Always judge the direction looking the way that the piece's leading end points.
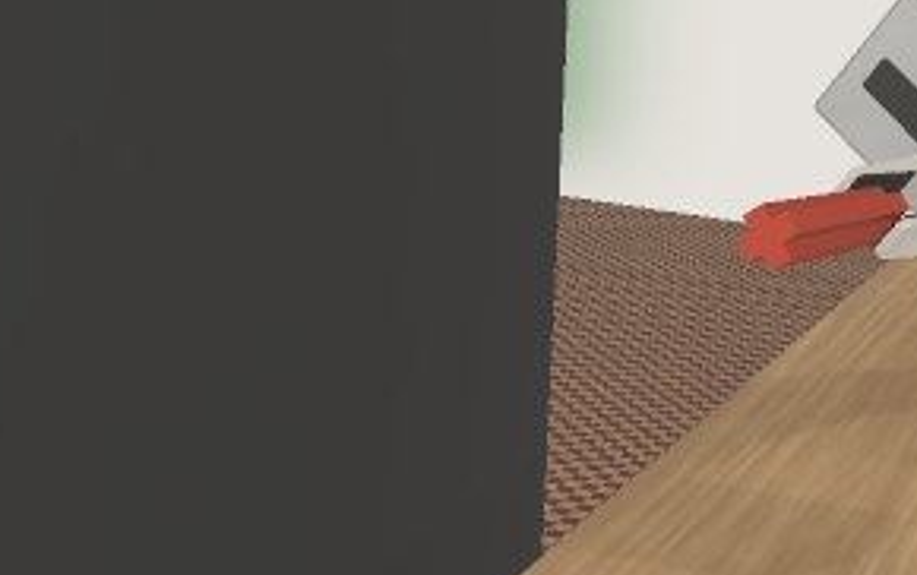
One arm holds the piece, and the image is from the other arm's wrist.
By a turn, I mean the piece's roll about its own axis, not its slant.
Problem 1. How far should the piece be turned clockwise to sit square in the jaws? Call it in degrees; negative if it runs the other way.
17
